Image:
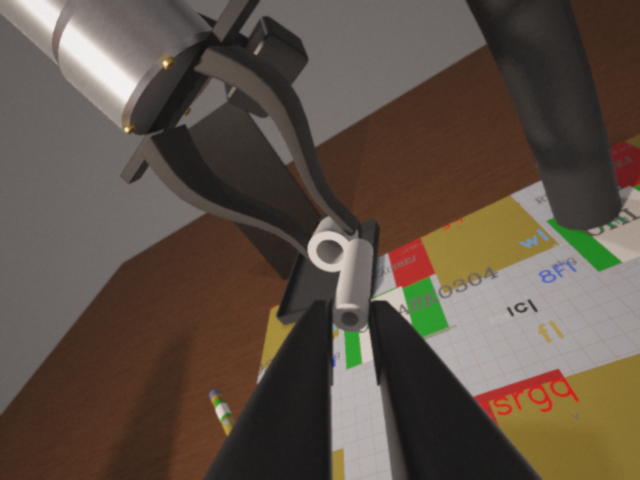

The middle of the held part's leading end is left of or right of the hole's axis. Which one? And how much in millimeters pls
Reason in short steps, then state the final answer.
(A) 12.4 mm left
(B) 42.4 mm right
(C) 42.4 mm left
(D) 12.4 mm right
Tip at (359, 250), hole at (330, 252)
Gap along the axis ≈ 5.5 mm
Pushed straight in, it lands at (360, 244)
Its miss has a component of 26.7 px right
Scale that way ≈ 2.16 px/mm
Offset = 26.7 / 2.16 = 12.4 mm
=> D
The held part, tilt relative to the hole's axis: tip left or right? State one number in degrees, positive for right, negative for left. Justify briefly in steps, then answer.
Tip at (359, 250)
30 mm back along its center line: (353, 290)
If it were straight, that would be at (348, 289)
The difference has a component of 5.5 px right
At about 2.71 px/mm, that's 5.5 / 2.71 = 2.0 mm
Its back end leans asin(2.0 / 30) = 4° that way, so its tip points left
=> -4
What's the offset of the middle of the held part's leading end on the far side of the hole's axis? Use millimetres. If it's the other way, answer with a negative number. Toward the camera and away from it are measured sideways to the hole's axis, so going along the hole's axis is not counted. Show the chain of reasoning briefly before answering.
Tip at (359, 250), hole at (330, 252)
Gap along the axis ≈ 5.5 mm
Pushed straight in, it lands at (360, 244)
Its miss has a component of 17.3 px closer to the camera
Scale that way ≈ 1.86 px/mm
Offset = 17.3 / 1.86 = 9.3 mm
=> -9.3
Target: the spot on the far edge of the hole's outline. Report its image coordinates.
(326, 263)
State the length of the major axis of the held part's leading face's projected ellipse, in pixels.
27
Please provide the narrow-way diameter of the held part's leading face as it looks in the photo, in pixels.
23
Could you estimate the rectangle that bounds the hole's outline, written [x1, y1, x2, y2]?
[316, 239, 344, 264]
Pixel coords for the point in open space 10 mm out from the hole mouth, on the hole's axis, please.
(325, 262)
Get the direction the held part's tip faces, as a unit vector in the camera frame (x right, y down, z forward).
[0.15, -0.47, 0.87]
